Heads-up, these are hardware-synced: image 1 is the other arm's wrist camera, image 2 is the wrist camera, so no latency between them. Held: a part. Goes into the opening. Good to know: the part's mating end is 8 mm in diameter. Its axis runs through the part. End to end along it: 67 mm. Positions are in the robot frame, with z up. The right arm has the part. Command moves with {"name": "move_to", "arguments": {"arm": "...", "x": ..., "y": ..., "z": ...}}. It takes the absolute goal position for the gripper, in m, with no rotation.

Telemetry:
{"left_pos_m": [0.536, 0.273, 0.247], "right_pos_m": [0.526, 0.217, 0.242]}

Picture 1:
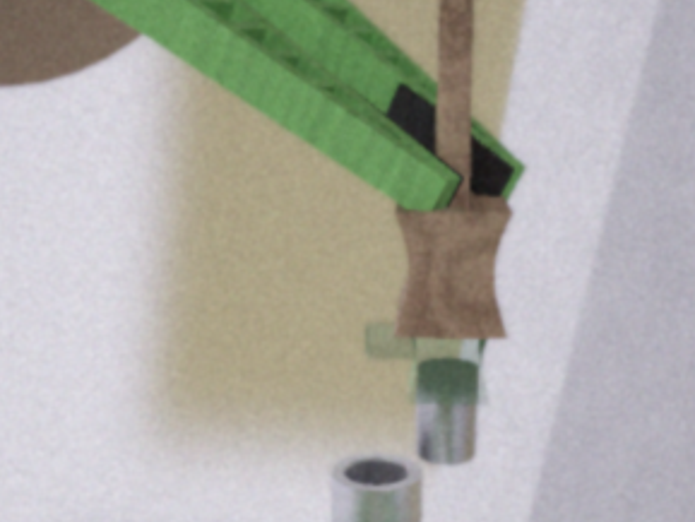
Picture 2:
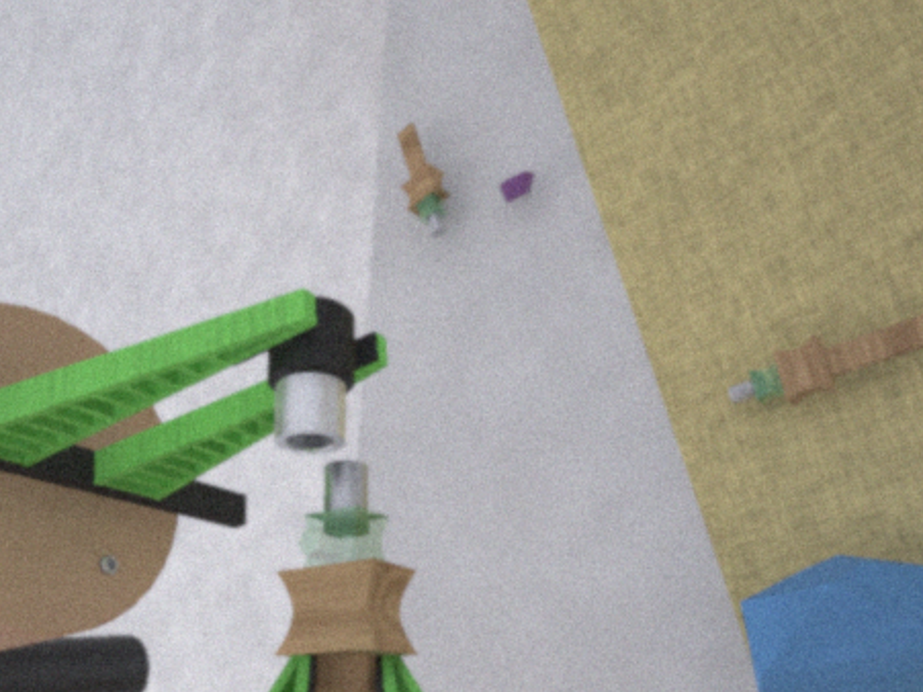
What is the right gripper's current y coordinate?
0.217
